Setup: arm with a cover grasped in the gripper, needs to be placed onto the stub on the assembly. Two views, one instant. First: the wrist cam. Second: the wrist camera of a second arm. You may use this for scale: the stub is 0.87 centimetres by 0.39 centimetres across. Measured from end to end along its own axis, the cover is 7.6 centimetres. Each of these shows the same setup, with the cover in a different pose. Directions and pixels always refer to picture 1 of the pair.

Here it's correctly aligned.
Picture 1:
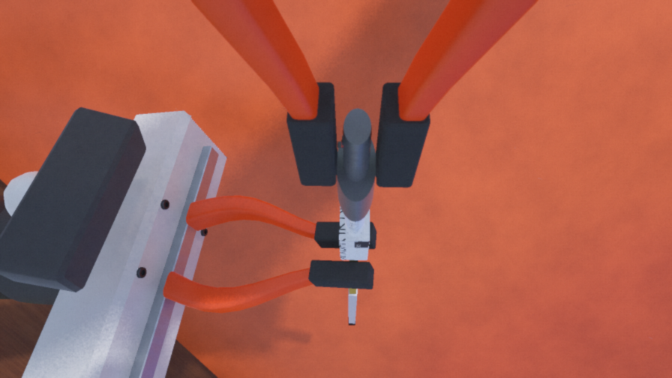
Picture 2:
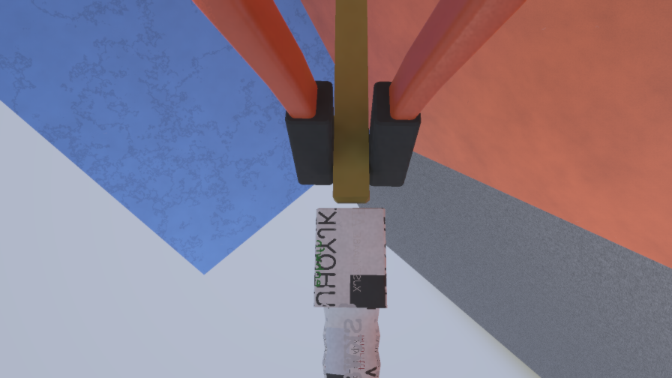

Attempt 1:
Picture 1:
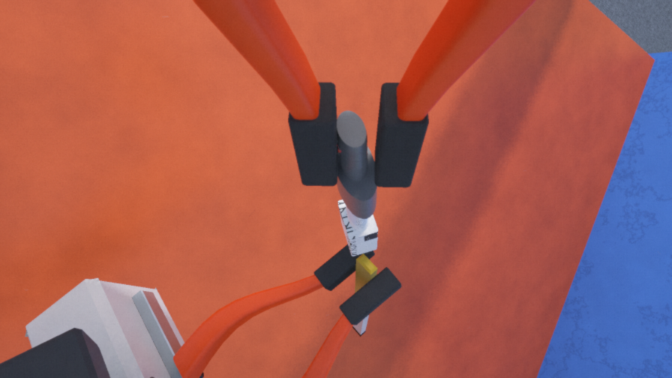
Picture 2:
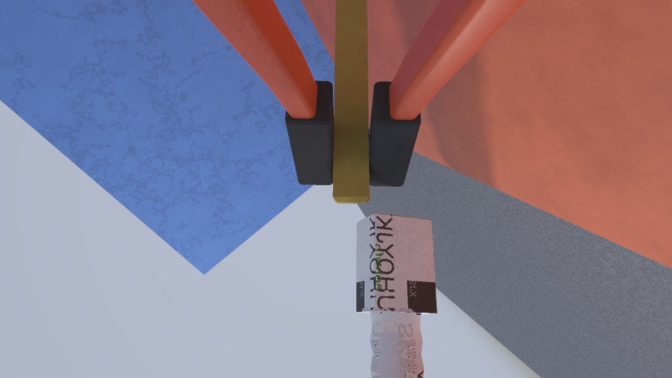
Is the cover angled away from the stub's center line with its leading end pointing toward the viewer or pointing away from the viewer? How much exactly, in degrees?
away, 2.8 deg
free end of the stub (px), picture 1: (367, 263)
